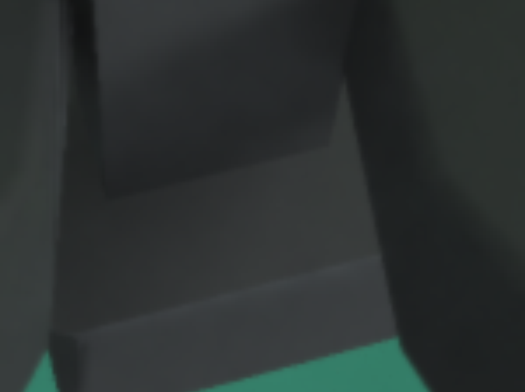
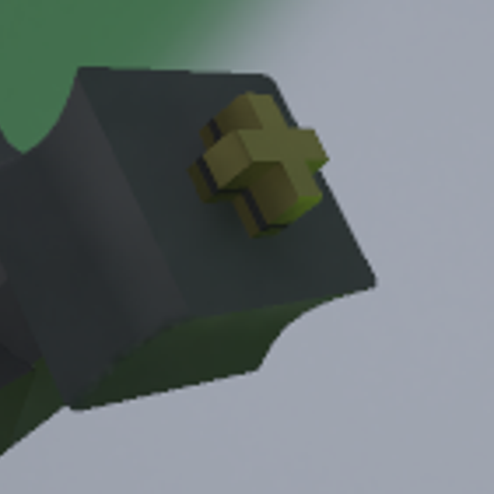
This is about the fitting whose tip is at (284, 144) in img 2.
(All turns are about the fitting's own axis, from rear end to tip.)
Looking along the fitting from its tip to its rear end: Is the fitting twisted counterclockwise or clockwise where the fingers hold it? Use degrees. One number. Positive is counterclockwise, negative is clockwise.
-15.0
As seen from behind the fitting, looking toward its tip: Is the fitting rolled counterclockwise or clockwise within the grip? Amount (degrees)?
15.0° counterclockwise
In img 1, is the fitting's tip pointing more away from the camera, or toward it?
Away
